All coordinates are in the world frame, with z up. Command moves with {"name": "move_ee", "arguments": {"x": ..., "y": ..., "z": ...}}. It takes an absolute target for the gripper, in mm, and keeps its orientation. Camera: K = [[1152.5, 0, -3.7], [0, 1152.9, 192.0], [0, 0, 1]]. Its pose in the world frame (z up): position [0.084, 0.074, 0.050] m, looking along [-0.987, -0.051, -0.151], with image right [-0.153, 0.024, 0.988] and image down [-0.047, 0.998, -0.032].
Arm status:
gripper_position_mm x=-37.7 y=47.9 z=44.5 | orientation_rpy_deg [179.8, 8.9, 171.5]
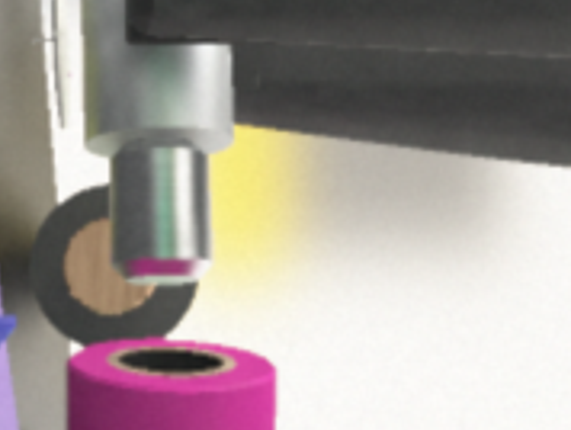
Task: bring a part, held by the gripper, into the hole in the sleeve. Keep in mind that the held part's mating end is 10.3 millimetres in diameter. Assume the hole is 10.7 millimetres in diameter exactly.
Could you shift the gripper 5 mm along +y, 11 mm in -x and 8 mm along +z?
{"name": "move_ee", "arguments": {"x": -48.7, "y": 52.9, "z": 52.5}}
